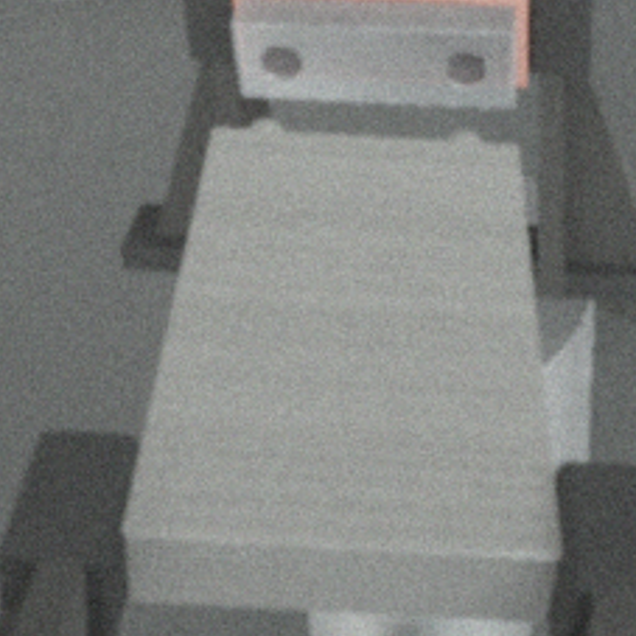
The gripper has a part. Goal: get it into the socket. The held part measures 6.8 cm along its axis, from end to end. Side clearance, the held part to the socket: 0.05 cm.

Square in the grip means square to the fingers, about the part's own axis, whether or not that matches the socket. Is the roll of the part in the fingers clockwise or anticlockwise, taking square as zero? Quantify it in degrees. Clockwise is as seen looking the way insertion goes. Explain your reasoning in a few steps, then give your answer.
Across its tip, its midline runs from (248, 130) to (482, 144)
Square in the fingers, that would run from (248, 130) to (482, 144)
So it's rolled about 0°
=> 0 degrees

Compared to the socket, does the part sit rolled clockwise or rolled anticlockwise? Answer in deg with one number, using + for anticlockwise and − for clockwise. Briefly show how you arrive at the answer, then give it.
Across its tip, its midline runs from (248, 130) to (482, 144)
Matched to the socket, that would run from (249, 140) to (482, 133)
So it's rolled about 6° clockwise
=> -6

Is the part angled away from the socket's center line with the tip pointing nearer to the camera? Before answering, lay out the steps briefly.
Tip at (365, 137)
50 mm back along its center line: (349, 424)
If it were straight, that would be at (297, 431)
The difference has a component of 16.1 px nearer to the camera
At about 5.75 px/mm, that's 16.1 / 5.75 = 2.8 mm
Its rear end leans asin(2.8 / 50) = 3° that way, so its tip points further from the camera
=> No

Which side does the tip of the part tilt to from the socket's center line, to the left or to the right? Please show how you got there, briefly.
Tip at (365, 137)
50 mm back along its center line: (349, 424)
If it were straight, that would be at (297, 431)
The difference has a component of 48.4 px to the right
At about 9.04 px/mm, that's 48.4 / 9.04 = 5.4 mm
Its rear end leans asin(5.4 / 50) = 6° that way, so its tip points to the left
=> Left

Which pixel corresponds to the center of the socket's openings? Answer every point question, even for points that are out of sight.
(372, 66)

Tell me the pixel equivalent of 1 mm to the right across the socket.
6.5

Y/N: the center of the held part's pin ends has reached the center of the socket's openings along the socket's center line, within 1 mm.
No

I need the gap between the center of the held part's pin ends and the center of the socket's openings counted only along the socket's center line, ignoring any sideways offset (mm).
14.1

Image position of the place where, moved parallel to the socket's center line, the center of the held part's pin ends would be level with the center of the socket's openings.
(379, 77)
